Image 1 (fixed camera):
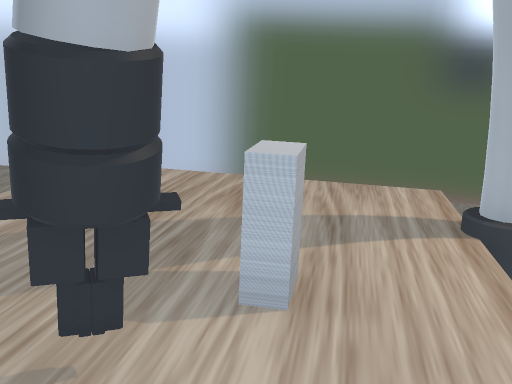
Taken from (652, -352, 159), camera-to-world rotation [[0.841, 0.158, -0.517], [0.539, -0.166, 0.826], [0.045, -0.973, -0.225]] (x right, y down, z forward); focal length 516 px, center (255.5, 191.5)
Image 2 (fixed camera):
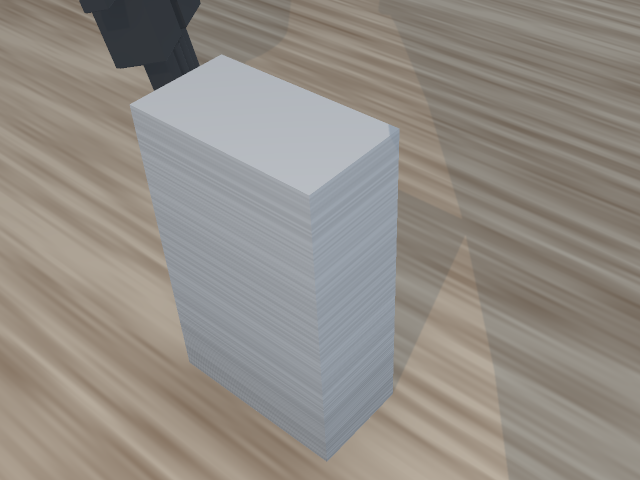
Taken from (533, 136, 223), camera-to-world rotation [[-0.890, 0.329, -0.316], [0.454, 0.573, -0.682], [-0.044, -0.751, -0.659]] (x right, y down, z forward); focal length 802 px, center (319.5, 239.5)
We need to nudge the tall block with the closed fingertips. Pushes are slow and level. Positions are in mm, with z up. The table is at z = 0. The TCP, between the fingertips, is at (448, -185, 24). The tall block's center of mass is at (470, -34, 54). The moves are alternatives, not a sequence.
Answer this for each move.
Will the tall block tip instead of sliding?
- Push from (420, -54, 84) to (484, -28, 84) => Yes
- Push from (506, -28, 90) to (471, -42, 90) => Yes
